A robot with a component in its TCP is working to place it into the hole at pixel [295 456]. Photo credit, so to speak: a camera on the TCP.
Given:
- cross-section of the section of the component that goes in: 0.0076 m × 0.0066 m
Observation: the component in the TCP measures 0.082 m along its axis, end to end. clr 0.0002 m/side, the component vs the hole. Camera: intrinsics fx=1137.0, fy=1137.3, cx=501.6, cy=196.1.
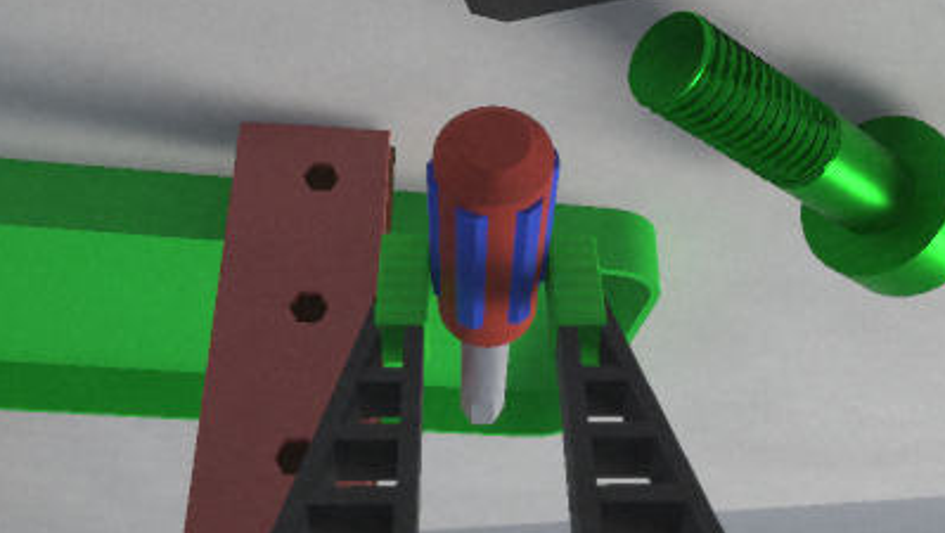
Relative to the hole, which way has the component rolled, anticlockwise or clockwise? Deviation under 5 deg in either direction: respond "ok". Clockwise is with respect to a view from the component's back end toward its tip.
ok
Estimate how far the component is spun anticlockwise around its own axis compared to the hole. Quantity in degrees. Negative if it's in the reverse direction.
+1
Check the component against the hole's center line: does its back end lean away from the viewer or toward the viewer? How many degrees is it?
Away, 1 deg
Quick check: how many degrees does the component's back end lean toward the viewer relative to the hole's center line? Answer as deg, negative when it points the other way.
-1
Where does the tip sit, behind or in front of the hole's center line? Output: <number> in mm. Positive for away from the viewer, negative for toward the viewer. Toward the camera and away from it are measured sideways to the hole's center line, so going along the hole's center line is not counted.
+2.6
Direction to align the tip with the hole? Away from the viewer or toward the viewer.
Toward
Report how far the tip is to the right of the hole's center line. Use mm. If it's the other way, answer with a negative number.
+33.6
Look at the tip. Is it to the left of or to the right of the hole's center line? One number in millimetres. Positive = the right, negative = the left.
+33.6
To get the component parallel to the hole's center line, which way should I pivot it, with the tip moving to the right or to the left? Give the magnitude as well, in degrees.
Left, 5 deg
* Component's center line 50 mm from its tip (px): [488, 271]
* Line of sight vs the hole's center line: 18 deg
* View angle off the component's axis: 22 deg
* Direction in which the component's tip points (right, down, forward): [-0.03, 0.53, 0.84]
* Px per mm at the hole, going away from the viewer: 5.1
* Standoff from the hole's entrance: 25.7 mm
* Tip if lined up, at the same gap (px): [289, 409]
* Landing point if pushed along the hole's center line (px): [469, 452]
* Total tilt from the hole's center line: 5 deg
